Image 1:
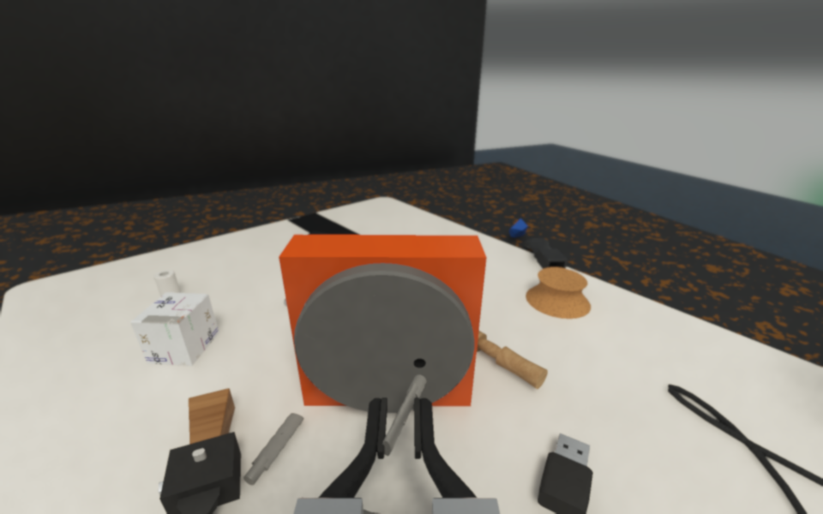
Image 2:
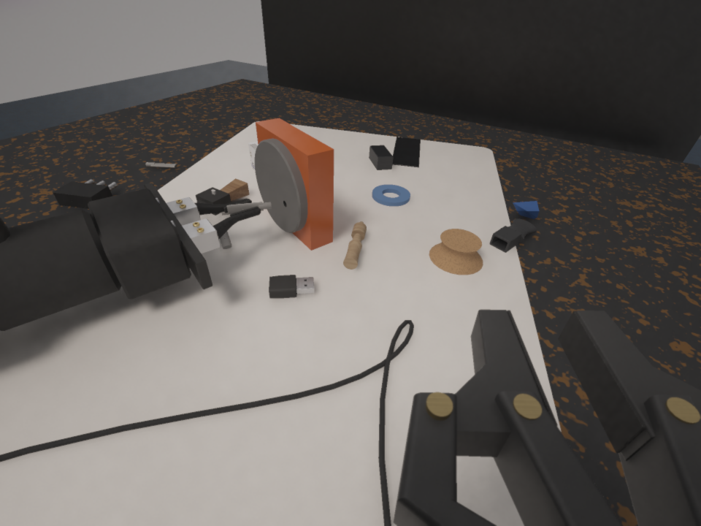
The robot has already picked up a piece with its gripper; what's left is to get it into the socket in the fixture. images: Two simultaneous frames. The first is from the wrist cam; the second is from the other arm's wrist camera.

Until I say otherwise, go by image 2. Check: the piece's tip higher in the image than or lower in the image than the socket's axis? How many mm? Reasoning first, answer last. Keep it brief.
Leading end at [271, 205], socket at [284, 203]
Gap along the axis ≈ 11.4 mm
Pushed straight in, it lands at [284, 201]
Its miss has a component of 2.6 px up in the image
Scale that way ≈ 1.33 px/mm
Offset = 2.6 / 1.33 = 2.0 mm
=> higher, 2.0 mm

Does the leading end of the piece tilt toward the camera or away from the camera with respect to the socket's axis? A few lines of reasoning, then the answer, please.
If it were straight, the piece would be seen about 69° from end-on
It's seen about 88° from end-on
Its tail end leans 88 - 69 = 19° away from the camera, so its leading end points toward the camera
=> toward

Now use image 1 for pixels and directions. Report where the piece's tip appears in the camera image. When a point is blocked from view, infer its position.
[420, 379]

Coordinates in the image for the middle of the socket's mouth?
[419, 363]

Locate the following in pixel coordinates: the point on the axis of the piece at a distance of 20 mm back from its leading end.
[400, 420]

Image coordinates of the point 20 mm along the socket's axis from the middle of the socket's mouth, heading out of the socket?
[420, 401]

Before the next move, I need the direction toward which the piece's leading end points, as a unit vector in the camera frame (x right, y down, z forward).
[0.36, -0.42, 0.83]

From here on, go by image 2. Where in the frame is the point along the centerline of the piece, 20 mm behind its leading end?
[243, 208]

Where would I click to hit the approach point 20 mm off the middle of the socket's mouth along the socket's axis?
[261, 211]

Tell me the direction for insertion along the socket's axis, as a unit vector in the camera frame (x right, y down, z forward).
[0.80, -0.36, 0.49]

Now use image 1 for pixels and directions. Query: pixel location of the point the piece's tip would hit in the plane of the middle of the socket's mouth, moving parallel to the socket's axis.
[419, 358]
